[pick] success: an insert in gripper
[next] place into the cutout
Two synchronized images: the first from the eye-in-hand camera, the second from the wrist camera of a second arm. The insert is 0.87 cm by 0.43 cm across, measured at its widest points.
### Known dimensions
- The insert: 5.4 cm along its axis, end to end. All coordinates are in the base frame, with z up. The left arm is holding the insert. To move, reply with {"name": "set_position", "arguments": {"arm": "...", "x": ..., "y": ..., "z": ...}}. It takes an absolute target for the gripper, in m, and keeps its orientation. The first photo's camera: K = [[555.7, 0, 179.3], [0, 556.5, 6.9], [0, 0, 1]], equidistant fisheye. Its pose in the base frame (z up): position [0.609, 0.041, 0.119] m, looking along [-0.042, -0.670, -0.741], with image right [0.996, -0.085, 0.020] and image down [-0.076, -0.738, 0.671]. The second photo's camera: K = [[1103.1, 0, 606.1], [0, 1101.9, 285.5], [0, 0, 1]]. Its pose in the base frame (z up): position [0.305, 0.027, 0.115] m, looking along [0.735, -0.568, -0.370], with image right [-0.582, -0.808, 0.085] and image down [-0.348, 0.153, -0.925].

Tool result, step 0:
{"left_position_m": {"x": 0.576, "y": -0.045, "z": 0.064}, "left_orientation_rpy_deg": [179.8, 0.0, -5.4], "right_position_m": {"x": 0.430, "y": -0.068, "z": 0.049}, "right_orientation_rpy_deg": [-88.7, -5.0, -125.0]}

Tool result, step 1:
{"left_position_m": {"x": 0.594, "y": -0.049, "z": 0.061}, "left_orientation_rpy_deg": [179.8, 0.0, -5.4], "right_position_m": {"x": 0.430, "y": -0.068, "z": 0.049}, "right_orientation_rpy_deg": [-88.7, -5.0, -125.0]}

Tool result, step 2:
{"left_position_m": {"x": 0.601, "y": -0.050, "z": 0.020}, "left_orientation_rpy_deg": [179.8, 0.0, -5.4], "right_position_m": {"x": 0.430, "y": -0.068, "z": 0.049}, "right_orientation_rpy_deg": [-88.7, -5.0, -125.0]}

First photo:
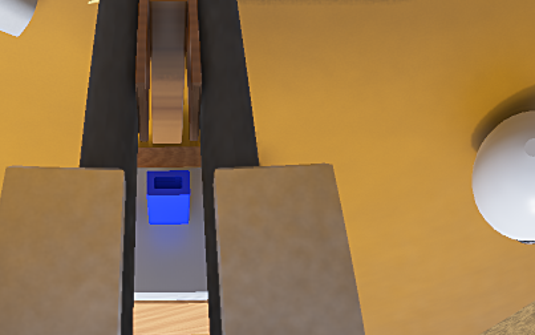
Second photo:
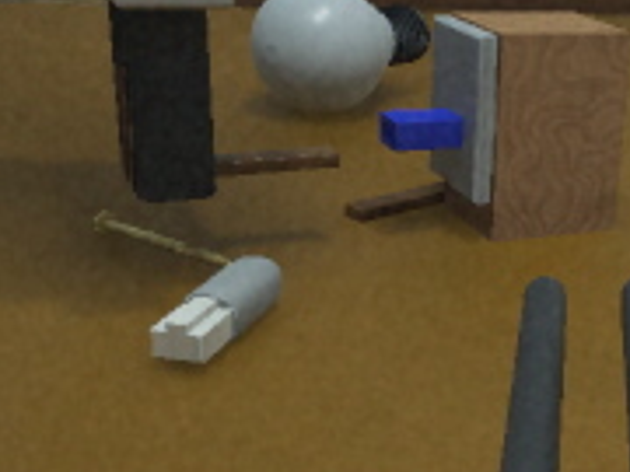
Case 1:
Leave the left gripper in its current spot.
{"name": "set_position", "arguments": {"arm": "left", "x": 0.601, "y": -0.050, "z": 0.020}}
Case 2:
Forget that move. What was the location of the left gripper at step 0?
{"x": 0.576, "y": -0.045, "z": 0.064}
